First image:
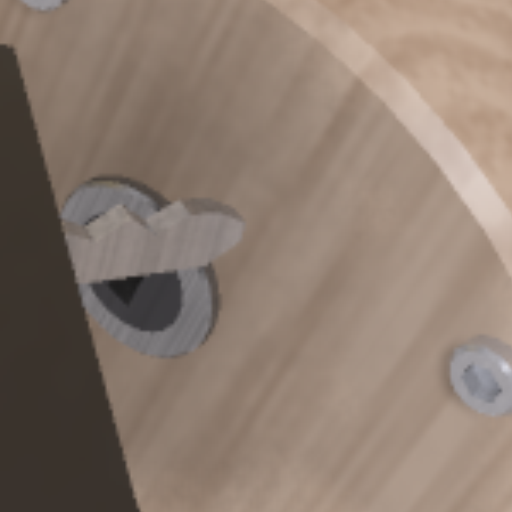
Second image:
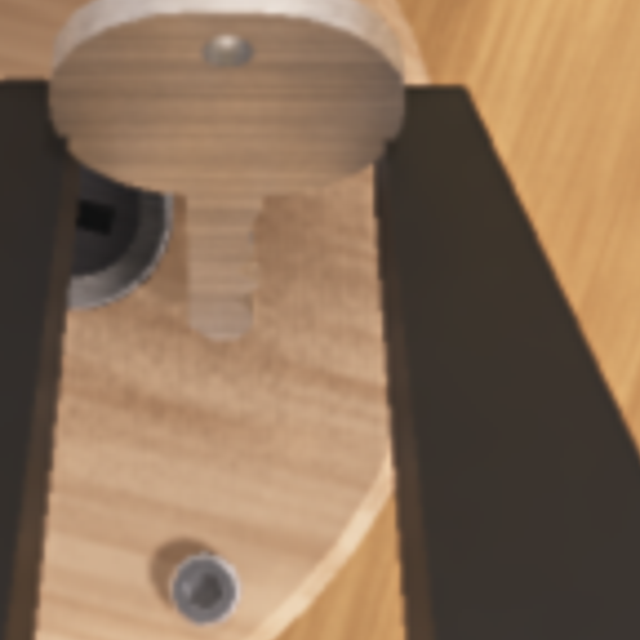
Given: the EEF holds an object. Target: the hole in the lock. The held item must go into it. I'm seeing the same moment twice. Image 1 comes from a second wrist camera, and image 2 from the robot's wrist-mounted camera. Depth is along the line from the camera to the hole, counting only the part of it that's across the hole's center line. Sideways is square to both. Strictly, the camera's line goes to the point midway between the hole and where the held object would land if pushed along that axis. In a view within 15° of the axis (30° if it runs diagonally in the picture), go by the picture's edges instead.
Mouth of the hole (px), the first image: (129, 272)
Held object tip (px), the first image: (237, 224)
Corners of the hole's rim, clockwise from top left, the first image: (130, 238), (153, 259), (128, 305), (106, 284)
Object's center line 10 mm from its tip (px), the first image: (134, 238)
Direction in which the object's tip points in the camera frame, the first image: [0.91, -0.10, 0.40]
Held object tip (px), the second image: (224, 330)
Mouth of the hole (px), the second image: (77, 212)
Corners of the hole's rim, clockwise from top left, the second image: (45, 189), (116, 207), (109, 236), (37, 218)
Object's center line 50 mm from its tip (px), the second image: (228, 39)
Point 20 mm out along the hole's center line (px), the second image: (35, 196)
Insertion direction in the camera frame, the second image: [0.08, 0.14, 0.99]
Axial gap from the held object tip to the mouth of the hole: 2.1 mm
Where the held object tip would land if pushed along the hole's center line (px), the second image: (227, 331)
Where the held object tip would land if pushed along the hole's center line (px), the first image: (251, 214)
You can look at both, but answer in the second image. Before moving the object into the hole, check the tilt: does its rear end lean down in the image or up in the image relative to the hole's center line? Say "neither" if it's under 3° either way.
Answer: Up
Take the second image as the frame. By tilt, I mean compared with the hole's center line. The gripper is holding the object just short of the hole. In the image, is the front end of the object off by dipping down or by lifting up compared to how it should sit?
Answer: down
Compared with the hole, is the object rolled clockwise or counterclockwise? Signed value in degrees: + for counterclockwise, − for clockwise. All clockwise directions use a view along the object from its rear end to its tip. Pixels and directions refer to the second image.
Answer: +15
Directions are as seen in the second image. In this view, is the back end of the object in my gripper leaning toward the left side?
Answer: No
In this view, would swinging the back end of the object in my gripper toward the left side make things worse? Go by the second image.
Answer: No
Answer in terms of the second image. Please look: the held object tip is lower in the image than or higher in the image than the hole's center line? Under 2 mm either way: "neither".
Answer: Lower
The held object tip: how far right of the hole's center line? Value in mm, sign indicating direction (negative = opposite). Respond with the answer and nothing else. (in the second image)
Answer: +14.8
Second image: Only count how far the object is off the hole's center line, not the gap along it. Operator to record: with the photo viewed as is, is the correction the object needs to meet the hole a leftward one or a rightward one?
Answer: Leftward
